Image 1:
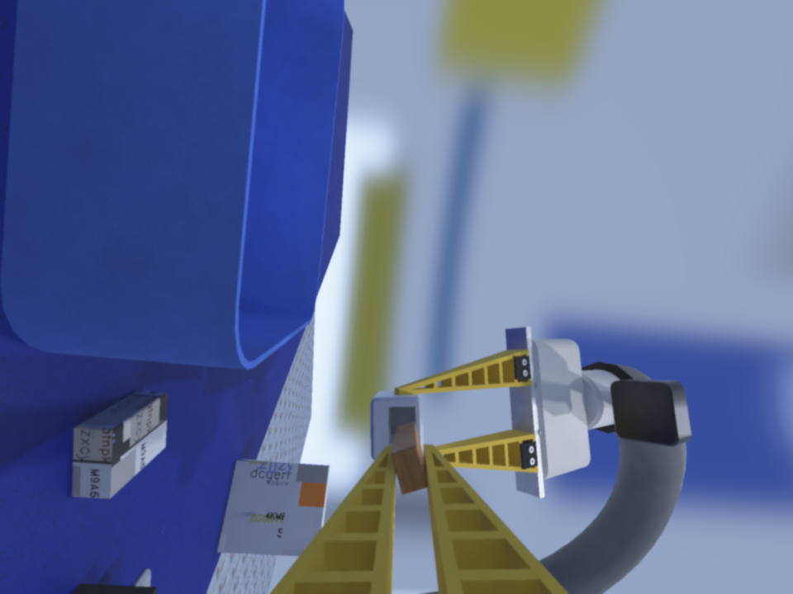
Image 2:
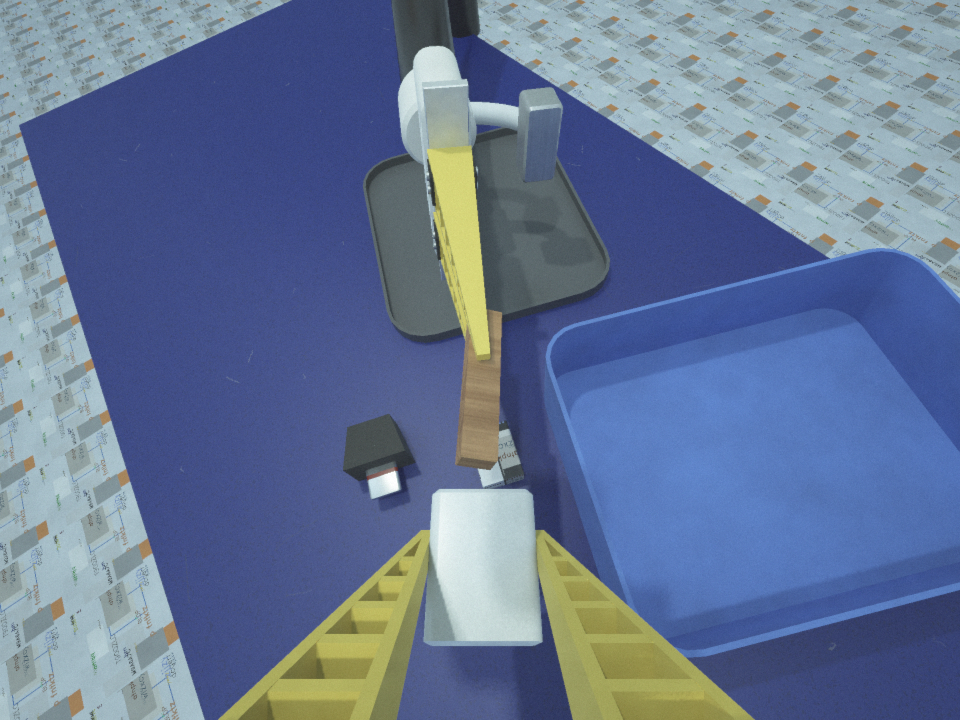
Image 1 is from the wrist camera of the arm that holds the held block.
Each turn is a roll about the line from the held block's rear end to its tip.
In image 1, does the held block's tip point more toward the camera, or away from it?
Away
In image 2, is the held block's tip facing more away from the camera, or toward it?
Toward
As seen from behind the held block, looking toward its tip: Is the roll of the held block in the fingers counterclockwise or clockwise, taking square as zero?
Counterclockwise
